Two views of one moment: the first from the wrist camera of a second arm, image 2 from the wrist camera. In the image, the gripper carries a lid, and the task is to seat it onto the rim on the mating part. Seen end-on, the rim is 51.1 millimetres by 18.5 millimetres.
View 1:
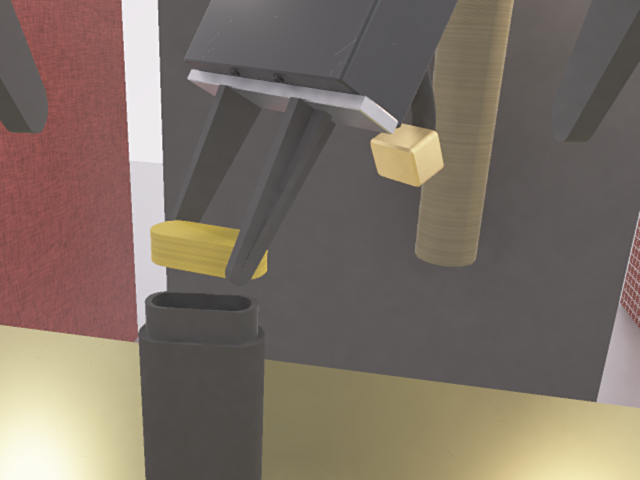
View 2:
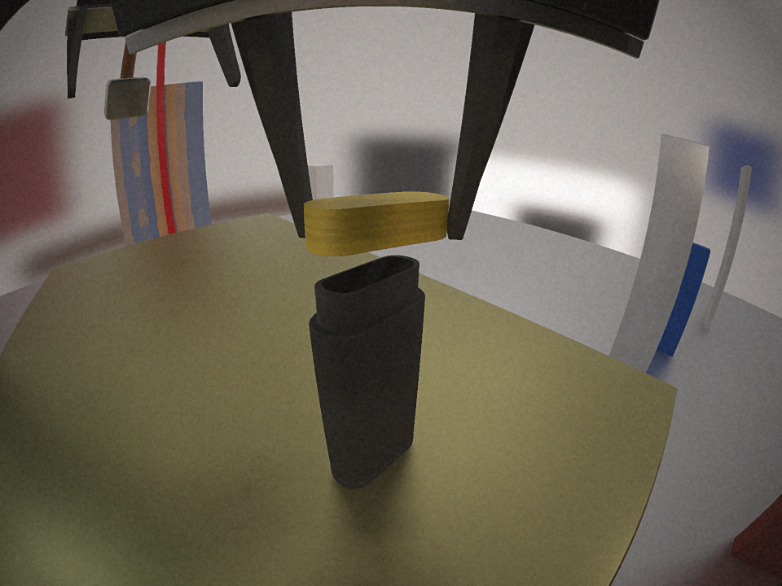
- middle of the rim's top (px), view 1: (202, 301)
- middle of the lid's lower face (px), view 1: (208, 264)
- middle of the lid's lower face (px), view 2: (380, 239)
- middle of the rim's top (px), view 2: (371, 272)
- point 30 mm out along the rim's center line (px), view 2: (371, 197)
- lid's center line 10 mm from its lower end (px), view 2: (380, 212)
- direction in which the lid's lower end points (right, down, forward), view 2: [-0.02, 0.90, 0.43]
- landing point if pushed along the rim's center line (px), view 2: (380, 278)
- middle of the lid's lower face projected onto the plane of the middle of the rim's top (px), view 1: (208, 295)
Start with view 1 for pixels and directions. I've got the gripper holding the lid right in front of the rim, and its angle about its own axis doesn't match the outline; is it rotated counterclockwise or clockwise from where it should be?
It's rotated 18° clockwise from where it should be.
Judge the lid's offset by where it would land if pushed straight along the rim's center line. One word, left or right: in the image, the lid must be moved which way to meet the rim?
left
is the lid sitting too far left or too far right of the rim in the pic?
too far right
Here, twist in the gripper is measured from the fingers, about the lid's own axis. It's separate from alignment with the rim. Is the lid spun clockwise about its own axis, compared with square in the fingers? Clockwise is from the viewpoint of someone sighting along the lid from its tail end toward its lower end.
no
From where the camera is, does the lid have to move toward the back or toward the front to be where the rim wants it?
front
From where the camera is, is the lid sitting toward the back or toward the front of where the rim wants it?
back
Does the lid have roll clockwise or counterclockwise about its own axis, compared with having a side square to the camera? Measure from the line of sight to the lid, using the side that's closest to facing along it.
clockwise
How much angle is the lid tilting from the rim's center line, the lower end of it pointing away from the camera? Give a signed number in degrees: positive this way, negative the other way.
0
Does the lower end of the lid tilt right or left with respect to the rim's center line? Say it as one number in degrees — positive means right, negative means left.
0
